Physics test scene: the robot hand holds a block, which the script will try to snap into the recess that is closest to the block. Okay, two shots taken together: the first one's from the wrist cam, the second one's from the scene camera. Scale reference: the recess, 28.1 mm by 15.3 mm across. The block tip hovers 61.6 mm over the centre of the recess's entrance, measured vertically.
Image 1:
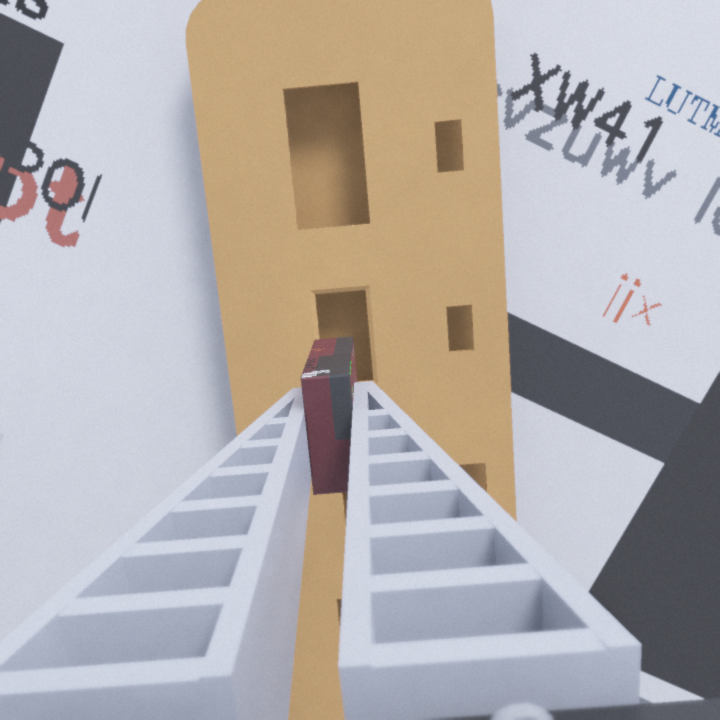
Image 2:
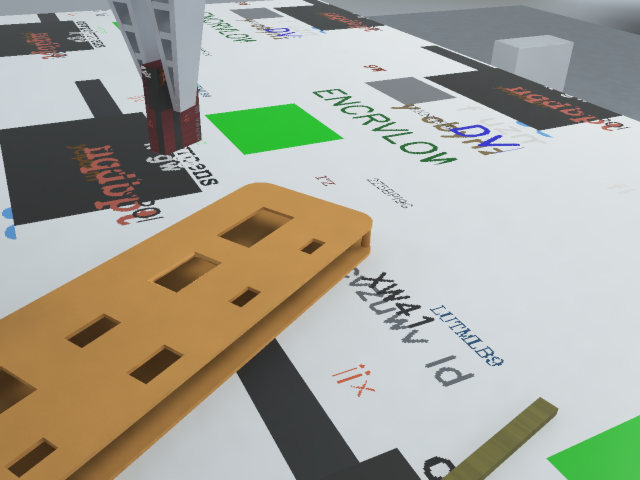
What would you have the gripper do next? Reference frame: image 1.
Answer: It's lined up and straight, so push it straight in.
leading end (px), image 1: (338, 385)
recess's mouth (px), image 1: (344, 338)
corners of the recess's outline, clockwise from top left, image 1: (314, 294), (365, 290), (373, 381), (323, 385)
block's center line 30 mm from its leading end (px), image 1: (332, 427)
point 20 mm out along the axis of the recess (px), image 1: (342, 352)
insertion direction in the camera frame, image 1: [0.01, -0.21, 0.98]
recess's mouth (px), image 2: (185, 271)
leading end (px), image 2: (176, 145)
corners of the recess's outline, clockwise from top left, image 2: (151, 279), (194, 253), (218, 263), (176, 290)
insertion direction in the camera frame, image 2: [-0.03, 0.86, 0.51]
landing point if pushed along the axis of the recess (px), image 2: (188, 270)
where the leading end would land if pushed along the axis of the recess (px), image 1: (346, 334)
